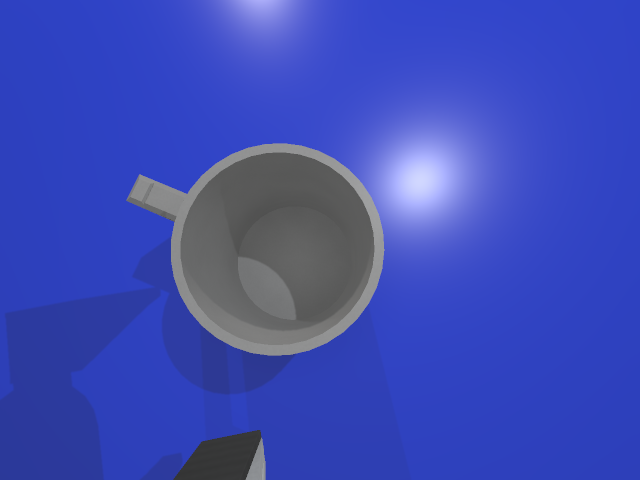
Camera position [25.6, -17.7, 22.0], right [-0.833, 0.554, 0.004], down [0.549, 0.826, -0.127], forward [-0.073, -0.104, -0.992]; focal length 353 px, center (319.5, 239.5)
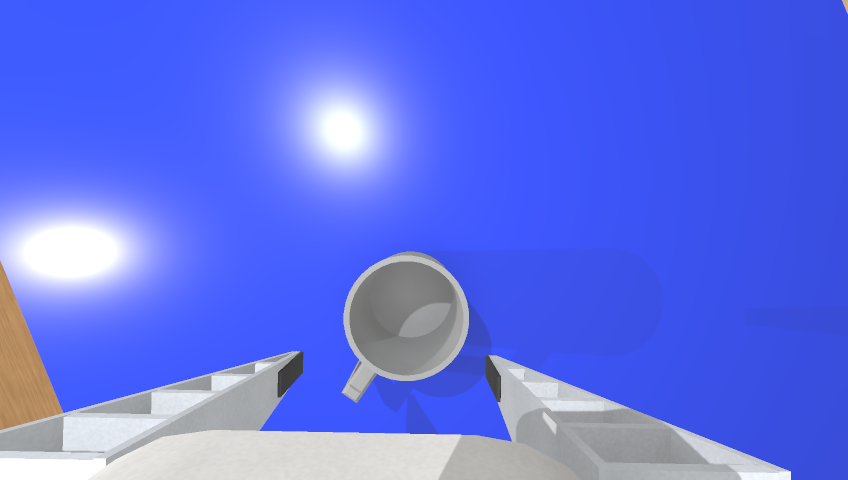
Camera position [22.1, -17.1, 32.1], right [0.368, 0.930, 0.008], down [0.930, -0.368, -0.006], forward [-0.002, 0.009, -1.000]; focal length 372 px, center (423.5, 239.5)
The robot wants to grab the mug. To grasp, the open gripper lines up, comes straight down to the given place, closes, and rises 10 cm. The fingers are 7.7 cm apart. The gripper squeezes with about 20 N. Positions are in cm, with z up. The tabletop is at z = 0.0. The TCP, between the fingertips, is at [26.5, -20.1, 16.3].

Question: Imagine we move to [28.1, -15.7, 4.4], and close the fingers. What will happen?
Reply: It's held firmly, and lifts cleanly.

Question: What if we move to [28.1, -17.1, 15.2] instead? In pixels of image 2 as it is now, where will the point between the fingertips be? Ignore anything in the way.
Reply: [470, 365]

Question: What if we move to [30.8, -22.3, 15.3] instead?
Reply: [384, 463]

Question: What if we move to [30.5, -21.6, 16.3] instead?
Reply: [395, 465]

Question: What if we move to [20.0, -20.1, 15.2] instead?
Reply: [343, 223]

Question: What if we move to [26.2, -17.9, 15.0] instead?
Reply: [438, 331]

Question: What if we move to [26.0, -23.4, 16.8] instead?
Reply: [312, 387]

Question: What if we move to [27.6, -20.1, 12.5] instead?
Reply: [407, 360]

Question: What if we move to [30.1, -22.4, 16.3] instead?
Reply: [374, 465]
